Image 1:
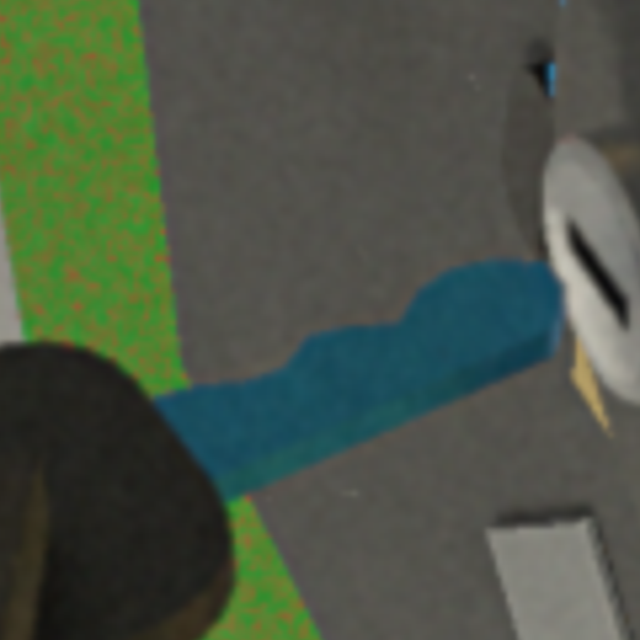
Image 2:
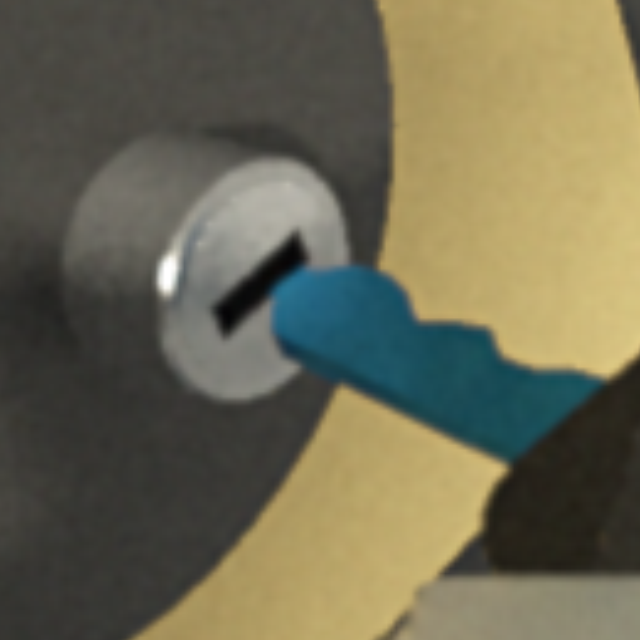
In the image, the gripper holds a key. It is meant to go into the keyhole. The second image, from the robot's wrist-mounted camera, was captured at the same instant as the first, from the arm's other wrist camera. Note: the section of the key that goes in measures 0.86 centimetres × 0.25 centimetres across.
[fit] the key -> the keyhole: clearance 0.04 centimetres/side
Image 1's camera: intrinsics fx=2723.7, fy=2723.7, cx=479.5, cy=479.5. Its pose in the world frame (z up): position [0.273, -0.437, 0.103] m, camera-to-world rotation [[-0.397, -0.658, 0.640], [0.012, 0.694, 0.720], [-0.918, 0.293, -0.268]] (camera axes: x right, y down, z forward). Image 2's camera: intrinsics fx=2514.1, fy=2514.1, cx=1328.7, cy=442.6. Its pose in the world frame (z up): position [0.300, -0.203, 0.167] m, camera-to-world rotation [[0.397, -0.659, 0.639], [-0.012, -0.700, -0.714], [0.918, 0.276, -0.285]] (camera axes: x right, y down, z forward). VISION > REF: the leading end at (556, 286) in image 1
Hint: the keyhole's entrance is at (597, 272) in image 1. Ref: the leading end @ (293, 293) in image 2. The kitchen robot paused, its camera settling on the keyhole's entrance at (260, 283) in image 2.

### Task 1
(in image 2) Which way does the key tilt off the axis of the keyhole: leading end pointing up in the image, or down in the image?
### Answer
Up
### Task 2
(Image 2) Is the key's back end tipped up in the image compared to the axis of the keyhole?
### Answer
No
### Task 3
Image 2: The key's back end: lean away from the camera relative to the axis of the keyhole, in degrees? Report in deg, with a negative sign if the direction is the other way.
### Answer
-6
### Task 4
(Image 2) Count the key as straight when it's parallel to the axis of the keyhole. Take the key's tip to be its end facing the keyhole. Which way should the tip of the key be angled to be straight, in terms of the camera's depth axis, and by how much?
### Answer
Toward the camera, 6°
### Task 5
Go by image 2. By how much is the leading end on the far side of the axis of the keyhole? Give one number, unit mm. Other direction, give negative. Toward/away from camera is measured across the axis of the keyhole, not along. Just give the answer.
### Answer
-0.1
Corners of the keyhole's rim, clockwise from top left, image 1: (567, 209), (629, 298), (628, 336), (566, 248)
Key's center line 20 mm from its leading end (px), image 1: (280, 407)
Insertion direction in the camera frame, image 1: [0.92, -0.29, 0.27]
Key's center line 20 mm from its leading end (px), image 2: (501, 392)
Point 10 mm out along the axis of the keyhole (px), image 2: (376, 320)
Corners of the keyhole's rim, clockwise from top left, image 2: (207, 307), (297, 225), (311, 260), (223, 342)
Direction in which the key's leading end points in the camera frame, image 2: [-0.85, -0.35, 0.38]
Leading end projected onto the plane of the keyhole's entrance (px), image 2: (260, 282)
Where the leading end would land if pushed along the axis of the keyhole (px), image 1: (597, 274)
